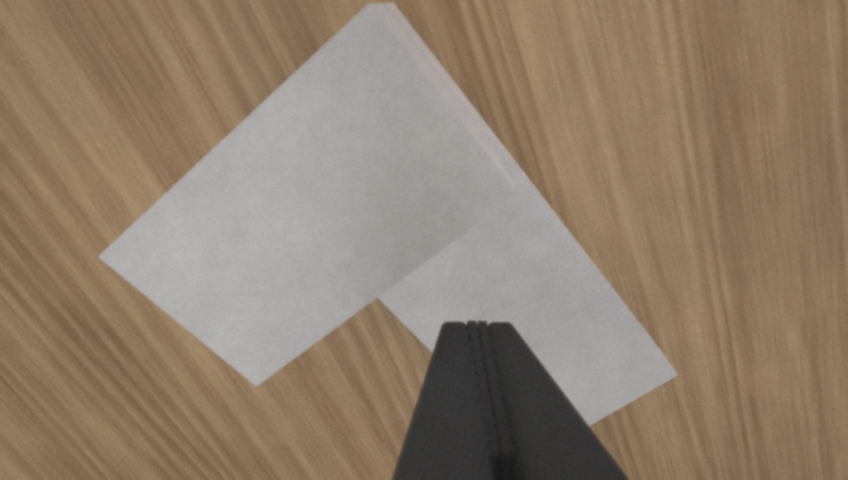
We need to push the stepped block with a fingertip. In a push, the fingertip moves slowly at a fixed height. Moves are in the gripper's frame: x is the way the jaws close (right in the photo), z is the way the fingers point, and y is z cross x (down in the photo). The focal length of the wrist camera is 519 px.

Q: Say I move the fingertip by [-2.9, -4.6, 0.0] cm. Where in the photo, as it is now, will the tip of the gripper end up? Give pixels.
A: [308, 125]

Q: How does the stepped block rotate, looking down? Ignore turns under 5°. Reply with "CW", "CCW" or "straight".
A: straight

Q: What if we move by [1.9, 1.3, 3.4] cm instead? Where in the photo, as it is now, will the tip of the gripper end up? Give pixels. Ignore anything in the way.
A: [531, 317]

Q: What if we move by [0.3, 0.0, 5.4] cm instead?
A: [464, 242]

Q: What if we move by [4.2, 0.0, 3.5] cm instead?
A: [623, 274]

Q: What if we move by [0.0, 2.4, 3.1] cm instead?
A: [458, 358]

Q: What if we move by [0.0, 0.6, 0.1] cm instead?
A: [472, 377]
